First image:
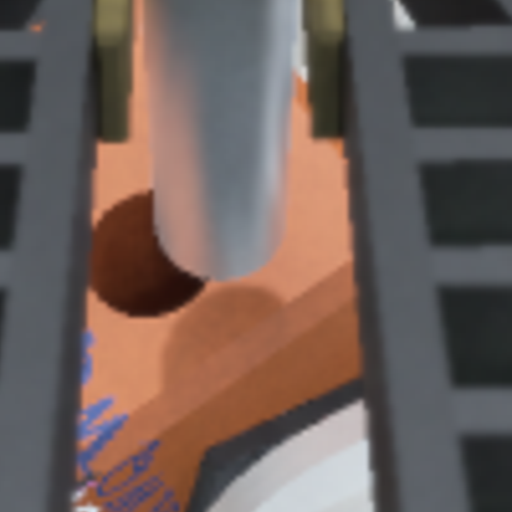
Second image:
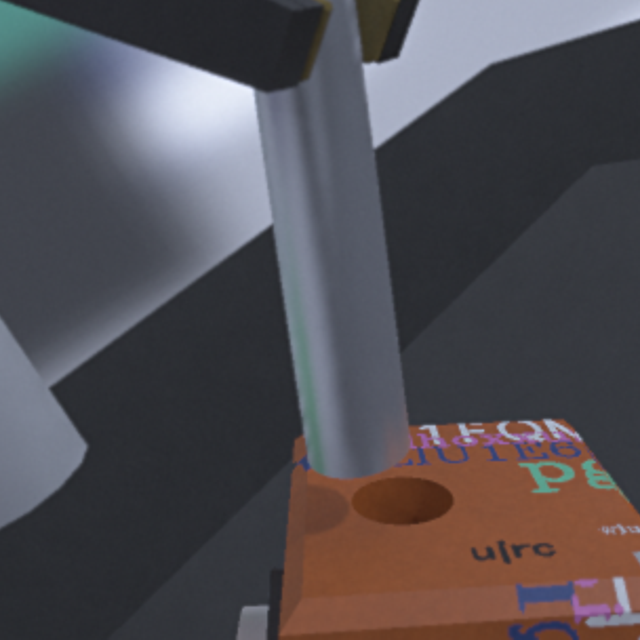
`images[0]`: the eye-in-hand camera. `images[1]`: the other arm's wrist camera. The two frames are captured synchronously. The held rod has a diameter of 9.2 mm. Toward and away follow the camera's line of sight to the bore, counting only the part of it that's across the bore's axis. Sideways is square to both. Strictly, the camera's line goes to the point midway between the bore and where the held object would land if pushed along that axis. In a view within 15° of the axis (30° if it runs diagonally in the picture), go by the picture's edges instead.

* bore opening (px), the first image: [150, 253]
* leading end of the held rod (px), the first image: [220, 216]
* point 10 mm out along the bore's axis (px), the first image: [122, 191]
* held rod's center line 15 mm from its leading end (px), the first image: [220, 121]
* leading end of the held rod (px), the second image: [359, 448]
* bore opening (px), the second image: [402, 499]
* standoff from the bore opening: 7.1 mm
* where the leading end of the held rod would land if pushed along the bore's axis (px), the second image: [359, 527]
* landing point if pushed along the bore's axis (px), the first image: [237, 260]
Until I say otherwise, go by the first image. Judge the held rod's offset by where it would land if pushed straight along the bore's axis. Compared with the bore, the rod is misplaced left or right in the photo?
Right
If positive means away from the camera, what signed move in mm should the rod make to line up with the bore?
+3.3 mm
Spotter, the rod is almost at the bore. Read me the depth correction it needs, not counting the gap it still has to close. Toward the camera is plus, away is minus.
-3.3 mm
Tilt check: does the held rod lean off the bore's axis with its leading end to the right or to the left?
left
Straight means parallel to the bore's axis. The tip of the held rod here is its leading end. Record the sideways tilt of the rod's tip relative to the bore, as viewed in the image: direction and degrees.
Left, 8°
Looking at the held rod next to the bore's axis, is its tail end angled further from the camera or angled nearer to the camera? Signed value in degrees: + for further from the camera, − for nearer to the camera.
-6
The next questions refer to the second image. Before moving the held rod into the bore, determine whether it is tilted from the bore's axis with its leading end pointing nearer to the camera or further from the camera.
further
